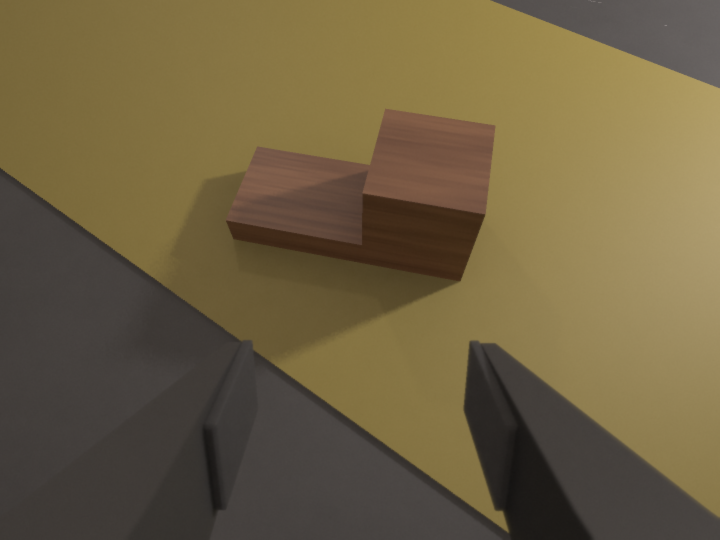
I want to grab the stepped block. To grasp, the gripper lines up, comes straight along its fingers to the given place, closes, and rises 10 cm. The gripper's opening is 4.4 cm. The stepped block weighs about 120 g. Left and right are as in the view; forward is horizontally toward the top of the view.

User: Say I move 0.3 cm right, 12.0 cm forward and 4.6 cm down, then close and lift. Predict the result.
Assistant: The fingers miss it, and close on air.

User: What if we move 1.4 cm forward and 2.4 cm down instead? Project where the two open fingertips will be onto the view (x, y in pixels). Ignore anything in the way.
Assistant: [278, 350] and [443, 351]

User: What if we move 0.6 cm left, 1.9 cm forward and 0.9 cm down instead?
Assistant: [246, 310] and [426, 310]

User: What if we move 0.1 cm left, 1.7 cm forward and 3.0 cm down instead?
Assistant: [277, 348] and [434, 348]

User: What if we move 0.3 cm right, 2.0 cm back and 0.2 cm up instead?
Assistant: [259, 473] and [496, 474]

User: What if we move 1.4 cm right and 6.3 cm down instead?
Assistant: [334, 435] and [471, 435]

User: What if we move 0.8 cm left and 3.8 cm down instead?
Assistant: [251, 417] and [409, 418]

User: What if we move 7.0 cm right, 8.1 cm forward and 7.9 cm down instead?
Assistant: [471, 248] and [573, 248]

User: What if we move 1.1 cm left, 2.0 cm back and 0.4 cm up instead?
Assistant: [178, 475] and [419, 476]
